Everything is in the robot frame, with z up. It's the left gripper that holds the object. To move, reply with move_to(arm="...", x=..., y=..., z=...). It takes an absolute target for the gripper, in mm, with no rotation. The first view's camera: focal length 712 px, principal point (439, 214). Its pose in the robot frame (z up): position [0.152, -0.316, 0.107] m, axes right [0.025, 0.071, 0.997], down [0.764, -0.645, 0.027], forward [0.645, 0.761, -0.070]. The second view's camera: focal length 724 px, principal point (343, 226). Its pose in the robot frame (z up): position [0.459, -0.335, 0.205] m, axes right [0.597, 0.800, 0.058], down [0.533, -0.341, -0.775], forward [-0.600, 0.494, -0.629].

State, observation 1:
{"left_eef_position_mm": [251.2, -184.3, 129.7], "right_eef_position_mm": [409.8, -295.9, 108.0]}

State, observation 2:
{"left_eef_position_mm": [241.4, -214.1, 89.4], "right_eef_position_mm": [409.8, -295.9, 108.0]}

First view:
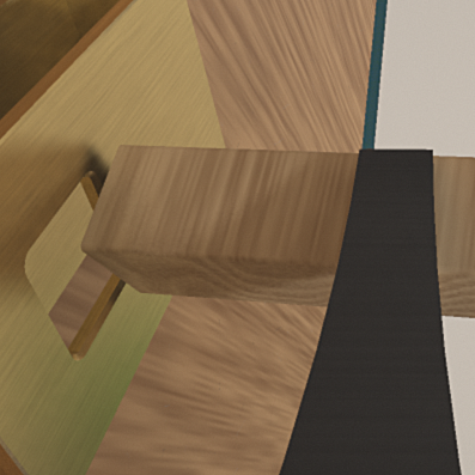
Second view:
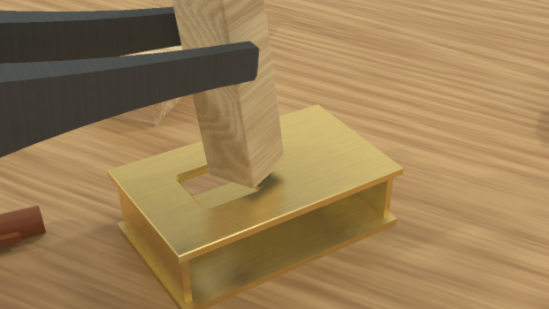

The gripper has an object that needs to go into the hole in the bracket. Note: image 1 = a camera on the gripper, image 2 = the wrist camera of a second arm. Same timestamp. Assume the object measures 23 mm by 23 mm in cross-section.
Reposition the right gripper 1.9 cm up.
move_to(arm="right", x=409.8, y=-295.9, z=127.0)
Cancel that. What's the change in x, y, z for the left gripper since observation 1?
[-9.8, -29.8, -40.3]
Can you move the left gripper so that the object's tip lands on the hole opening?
move_to(arm="left", x=241.0, y=-227.4, z=86.1)
